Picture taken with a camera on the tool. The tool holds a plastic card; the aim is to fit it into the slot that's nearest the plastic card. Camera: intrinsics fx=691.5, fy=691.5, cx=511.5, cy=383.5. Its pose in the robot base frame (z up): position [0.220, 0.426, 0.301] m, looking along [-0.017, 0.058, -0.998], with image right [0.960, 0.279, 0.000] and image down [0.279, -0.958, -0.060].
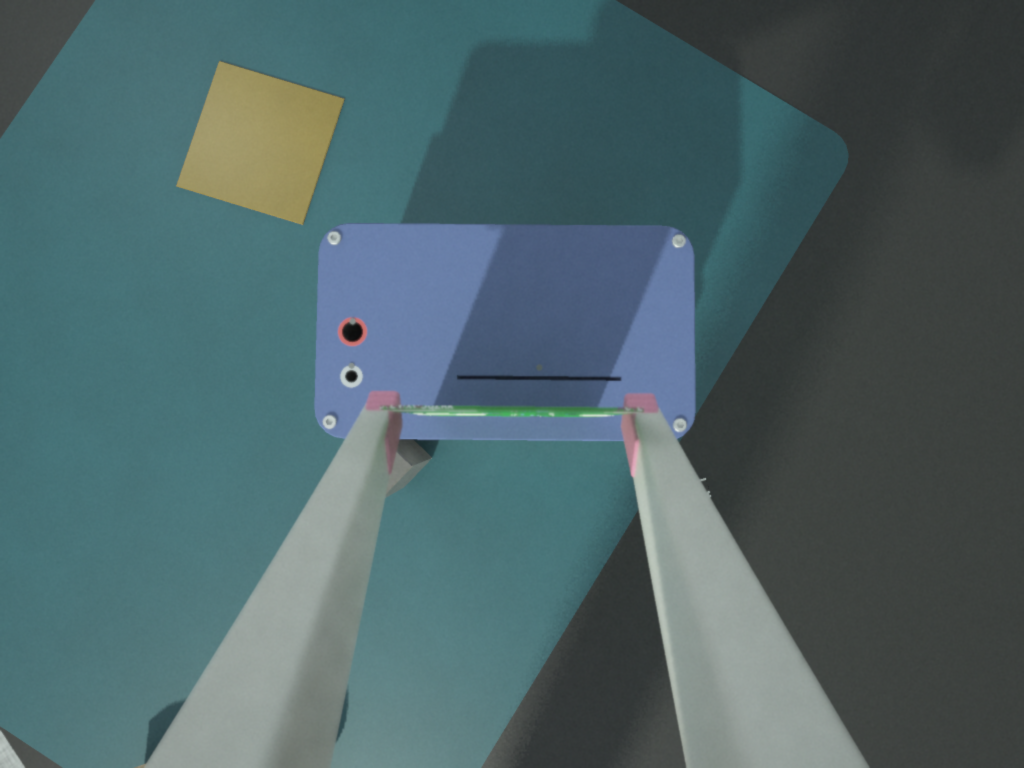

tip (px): [511, 415]
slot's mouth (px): [539, 378]
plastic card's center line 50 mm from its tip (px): [512, 412]
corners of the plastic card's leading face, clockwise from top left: [433, 412], [589, 414], [589, 417], [433, 415]
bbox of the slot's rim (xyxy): [459, 375, 618, 380]
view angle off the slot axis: 5°
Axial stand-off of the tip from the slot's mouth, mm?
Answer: Unclear when looking along the axis: probably 0 to 15 mm. A side view would settle it.
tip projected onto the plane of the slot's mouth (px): [511, 415]
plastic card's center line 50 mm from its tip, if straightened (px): [511, 411]
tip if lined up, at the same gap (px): [539, 377]
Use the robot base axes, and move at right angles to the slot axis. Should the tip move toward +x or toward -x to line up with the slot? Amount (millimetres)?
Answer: +x, 5.3 mm
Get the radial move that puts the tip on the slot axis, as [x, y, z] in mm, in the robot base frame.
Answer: [5.3, 14.3, 0.0]
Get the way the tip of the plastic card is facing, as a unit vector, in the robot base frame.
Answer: [0.00, 0.00, -1.00]
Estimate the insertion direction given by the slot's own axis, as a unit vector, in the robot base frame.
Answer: [0.00, 0.00, -1.00]
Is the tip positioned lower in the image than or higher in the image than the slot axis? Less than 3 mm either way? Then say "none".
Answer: lower
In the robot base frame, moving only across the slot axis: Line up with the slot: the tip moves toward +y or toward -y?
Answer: +y
